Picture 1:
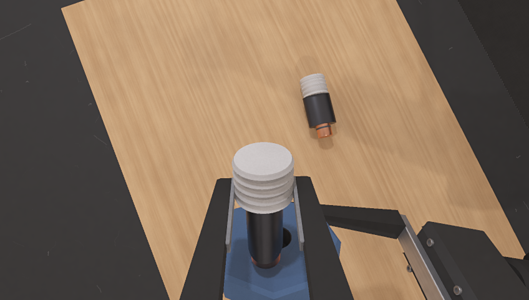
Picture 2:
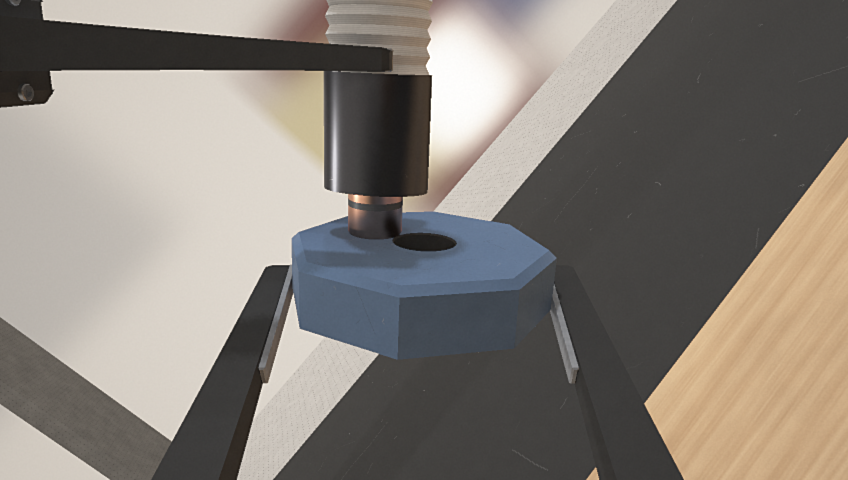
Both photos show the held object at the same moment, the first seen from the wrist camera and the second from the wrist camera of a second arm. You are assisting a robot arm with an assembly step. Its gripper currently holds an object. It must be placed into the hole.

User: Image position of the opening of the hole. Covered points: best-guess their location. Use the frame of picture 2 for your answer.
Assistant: (424, 241)

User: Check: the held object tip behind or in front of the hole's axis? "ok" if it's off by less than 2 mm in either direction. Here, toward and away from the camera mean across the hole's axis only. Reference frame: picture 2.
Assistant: behind

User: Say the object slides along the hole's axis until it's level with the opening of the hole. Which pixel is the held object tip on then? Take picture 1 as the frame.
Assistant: (265, 257)

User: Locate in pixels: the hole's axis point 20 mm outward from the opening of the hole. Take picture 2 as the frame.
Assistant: (427, 165)

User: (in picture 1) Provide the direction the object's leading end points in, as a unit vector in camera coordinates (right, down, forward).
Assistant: [0.02, 0.84, 0.54]

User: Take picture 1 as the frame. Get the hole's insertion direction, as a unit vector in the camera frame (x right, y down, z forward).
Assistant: [0.02, 0.84, 0.54]

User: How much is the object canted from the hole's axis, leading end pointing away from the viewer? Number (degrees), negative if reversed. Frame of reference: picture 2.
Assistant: 0

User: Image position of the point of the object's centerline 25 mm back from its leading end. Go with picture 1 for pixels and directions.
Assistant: (264, 221)

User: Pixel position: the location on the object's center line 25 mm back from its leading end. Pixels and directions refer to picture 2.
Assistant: (376, 139)

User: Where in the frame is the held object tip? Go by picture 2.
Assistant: (374, 232)

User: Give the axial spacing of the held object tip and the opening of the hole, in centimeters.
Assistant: 0.02

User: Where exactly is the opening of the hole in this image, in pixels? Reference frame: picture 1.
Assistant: (276, 237)

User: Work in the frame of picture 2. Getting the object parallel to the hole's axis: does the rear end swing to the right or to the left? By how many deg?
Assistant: 0°

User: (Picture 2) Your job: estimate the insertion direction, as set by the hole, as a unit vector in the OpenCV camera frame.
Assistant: [-0.04, 0.96, 0.27]

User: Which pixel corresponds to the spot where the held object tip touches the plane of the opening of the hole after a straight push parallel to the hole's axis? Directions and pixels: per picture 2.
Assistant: (374, 232)

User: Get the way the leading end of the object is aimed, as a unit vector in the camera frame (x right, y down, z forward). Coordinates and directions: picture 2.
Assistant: [-0.04, 0.96, 0.27]

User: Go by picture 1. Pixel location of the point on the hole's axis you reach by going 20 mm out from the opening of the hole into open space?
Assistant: (275, 208)

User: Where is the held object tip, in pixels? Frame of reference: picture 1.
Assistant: (265, 257)

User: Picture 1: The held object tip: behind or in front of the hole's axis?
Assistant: in front

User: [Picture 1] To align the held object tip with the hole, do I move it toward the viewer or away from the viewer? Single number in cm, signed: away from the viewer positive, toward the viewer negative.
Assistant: 1.38
